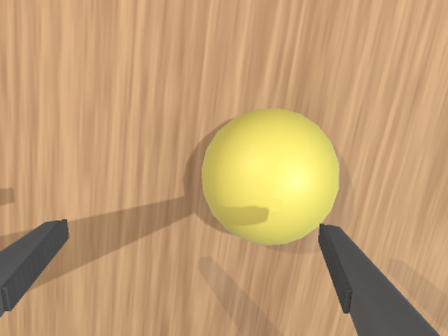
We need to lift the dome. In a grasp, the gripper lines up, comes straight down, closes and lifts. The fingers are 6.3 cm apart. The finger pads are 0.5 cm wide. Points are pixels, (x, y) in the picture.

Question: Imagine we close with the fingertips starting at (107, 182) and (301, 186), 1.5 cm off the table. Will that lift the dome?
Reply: No.
